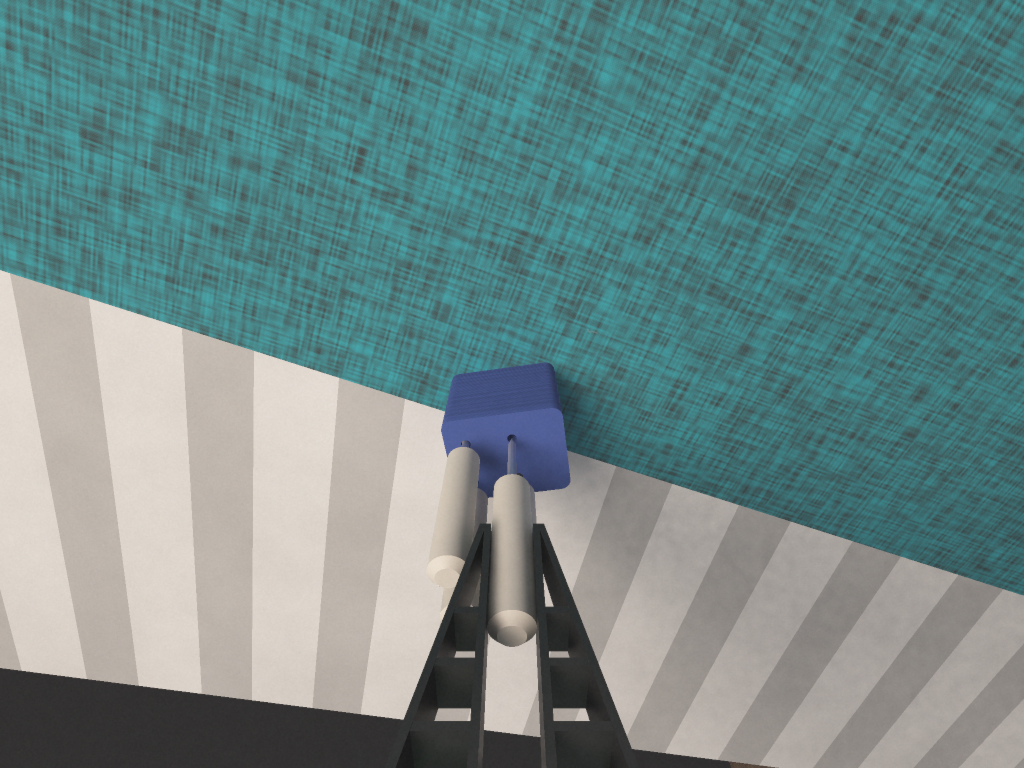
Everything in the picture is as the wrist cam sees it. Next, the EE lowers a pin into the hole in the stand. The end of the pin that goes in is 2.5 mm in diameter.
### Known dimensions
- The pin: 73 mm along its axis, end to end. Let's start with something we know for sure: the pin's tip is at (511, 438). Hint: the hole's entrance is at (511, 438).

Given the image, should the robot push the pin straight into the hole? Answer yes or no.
Yes. It's lined up and straight, so slide it straight in.

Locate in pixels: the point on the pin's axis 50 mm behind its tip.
(511, 551)

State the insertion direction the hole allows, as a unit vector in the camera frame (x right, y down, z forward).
[0.00, -0.43, 0.90]

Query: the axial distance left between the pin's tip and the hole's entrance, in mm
0.2 mm

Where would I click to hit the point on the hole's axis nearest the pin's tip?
(511, 438)

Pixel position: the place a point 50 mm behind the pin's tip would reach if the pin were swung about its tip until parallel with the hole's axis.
(512, 551)

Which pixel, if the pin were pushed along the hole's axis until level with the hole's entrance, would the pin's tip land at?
(511, 438)
